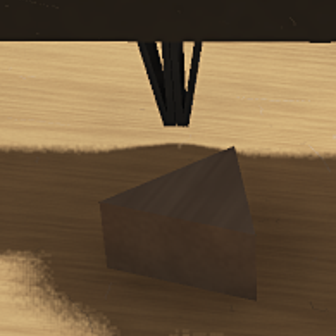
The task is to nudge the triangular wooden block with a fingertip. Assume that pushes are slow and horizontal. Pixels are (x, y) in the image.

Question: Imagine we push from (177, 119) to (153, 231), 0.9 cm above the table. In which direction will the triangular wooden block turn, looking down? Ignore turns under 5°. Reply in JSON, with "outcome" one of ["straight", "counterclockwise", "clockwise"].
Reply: {"outcome": "counterclockwise"}
